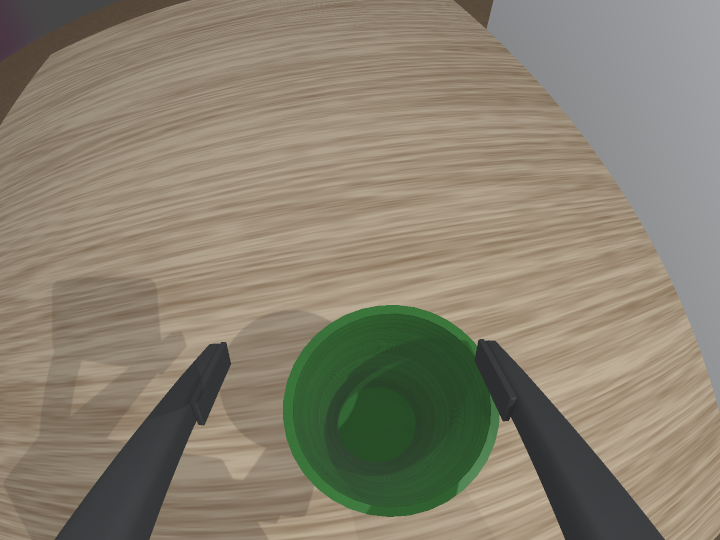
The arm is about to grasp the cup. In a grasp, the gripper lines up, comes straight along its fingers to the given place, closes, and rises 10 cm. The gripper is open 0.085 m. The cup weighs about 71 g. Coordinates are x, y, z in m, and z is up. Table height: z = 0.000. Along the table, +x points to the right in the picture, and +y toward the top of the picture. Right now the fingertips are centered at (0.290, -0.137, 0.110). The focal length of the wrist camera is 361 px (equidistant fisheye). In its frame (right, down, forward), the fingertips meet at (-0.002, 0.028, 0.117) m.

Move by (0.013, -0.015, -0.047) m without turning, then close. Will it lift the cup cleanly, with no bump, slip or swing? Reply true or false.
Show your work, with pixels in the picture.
Open fingertips: (285, 411) and (472, 405)
Their height above the table: 0.064 m
Way in: clear.
The fingers overlap it by 0.056 m from their tips.
Width at the pads: 0.069 m
Once gripped, the pads press on it about 10° from head-on.
Weight: about 71 g
Center of mass: (382, 419)
The pads can hold that.
Answer: true

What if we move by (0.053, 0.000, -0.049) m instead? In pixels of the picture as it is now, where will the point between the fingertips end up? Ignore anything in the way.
(464, 378)

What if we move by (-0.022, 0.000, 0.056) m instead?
(238, 278)
